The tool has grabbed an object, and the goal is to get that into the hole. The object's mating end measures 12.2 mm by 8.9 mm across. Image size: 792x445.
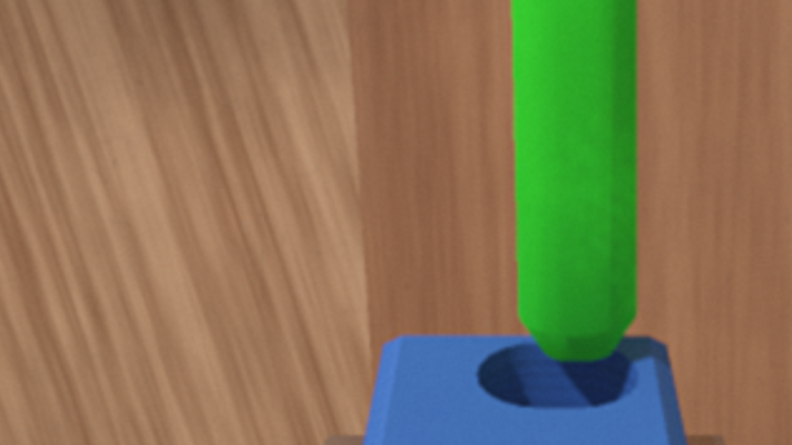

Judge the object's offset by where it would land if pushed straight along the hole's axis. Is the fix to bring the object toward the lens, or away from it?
Toward the lens, 4.9 mm.
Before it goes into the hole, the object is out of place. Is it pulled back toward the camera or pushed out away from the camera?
Pushed out
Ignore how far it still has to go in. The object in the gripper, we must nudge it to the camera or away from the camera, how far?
To the camera, 4.9 mm.
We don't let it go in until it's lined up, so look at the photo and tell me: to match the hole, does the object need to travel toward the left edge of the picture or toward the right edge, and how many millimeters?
Toward the left edge, 2.0 mm
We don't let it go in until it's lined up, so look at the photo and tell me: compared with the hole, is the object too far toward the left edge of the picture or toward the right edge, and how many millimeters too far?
Toward the right edge, 2.0 mm
